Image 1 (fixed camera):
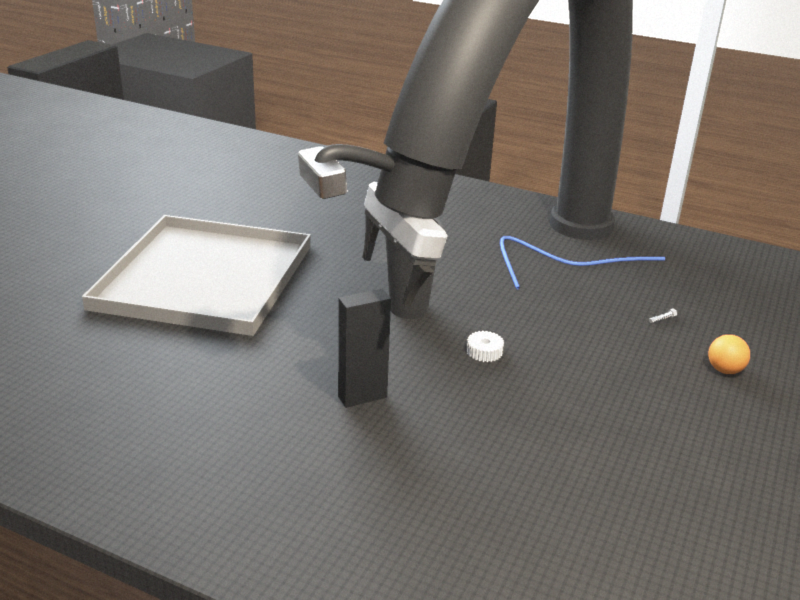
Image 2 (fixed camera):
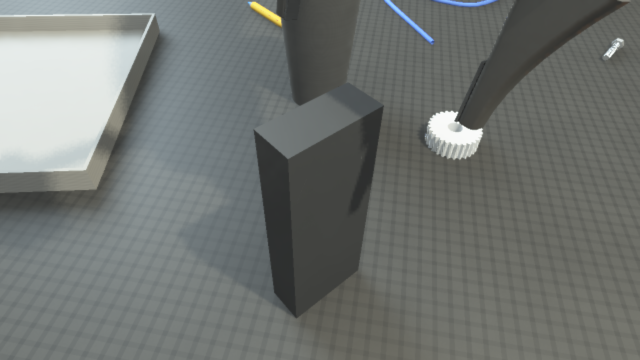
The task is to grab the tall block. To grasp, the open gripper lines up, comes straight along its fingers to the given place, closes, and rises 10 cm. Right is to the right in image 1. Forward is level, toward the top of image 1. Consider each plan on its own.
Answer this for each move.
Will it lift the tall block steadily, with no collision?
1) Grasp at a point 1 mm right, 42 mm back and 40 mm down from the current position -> No.
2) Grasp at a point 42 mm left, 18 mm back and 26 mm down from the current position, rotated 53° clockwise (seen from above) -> No.
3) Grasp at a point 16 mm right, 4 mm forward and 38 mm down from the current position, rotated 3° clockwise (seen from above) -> No.
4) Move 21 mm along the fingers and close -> Yes.
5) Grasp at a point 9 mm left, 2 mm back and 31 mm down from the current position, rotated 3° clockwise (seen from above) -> Yes.
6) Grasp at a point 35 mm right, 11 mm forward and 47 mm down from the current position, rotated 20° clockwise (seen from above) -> No.
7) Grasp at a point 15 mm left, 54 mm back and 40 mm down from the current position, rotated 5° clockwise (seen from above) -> No.
